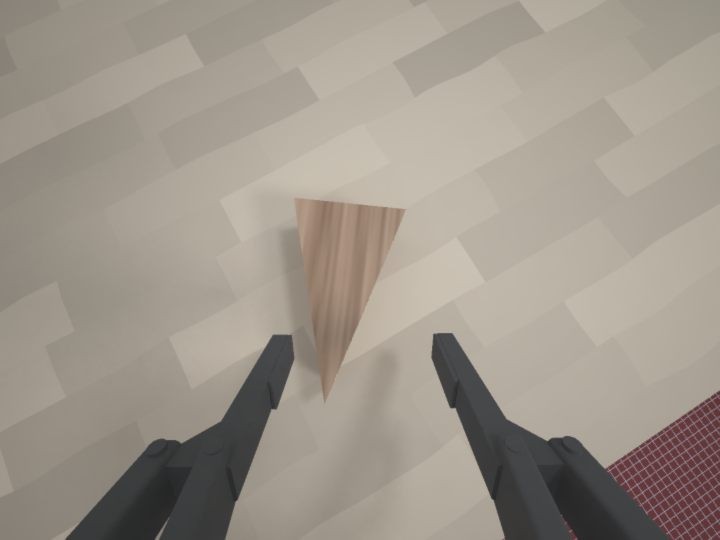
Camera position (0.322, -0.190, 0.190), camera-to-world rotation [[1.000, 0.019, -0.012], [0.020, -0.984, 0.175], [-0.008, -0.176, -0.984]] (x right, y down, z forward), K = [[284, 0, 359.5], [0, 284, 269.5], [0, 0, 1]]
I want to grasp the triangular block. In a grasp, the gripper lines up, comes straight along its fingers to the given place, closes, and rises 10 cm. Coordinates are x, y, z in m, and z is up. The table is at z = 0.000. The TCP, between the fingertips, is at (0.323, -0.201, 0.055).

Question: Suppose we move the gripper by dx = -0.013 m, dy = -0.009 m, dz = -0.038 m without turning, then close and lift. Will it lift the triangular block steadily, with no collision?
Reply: Yes
